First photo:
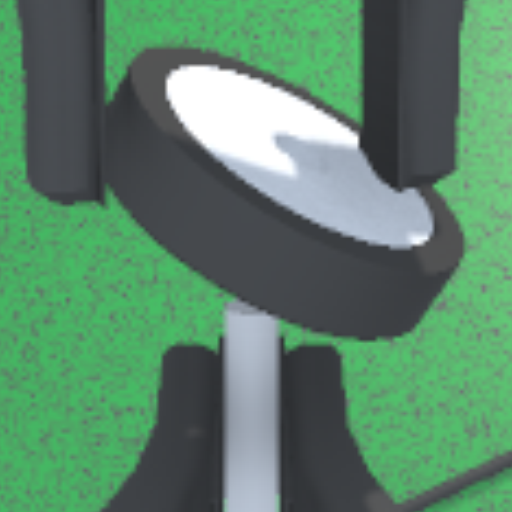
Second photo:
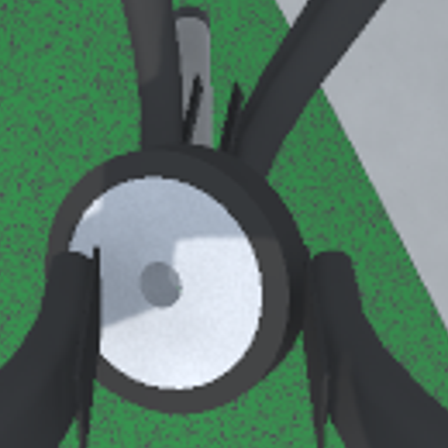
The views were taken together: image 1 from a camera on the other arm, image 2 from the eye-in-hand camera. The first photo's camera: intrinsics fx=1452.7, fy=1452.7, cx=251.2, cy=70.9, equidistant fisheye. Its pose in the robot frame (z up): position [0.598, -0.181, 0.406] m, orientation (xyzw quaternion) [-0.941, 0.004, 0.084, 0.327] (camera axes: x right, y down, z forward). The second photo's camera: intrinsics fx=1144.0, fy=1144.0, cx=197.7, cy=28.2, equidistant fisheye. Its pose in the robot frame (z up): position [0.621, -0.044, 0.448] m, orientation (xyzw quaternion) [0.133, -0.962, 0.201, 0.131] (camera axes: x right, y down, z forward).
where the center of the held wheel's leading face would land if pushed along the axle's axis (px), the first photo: [259, 327]
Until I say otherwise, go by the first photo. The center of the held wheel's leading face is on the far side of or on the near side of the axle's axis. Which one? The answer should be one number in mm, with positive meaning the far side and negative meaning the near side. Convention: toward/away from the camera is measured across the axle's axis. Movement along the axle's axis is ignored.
-9
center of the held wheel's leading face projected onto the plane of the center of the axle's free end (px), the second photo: [188, 233]
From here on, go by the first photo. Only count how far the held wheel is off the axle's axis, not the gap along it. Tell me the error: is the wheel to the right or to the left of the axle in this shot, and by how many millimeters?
To the right, 1 millimeter
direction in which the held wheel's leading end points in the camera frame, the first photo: [-0.48, 0.83, 0.29]
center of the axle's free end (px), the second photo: [183, 273]
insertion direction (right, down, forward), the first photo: [0.00, 0.99, 0.14]
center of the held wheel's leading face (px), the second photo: [188, 271]
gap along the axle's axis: 13 mm
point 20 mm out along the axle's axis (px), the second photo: [182, 334]
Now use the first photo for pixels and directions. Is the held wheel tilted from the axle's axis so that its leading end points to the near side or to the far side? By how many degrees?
far side, 12°
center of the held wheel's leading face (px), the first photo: [259, 222]
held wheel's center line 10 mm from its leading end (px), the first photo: [300, 155]
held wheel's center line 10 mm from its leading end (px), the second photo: [161, 284]
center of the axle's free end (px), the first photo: [251, 306]
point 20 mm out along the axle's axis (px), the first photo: [251, 153]
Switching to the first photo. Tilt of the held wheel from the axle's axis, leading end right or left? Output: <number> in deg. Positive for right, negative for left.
-29
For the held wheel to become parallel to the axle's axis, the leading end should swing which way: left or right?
right
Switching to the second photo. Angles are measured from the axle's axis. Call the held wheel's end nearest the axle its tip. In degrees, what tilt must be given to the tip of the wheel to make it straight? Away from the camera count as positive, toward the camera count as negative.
-17°
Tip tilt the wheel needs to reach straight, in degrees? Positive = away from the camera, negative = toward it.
-17°
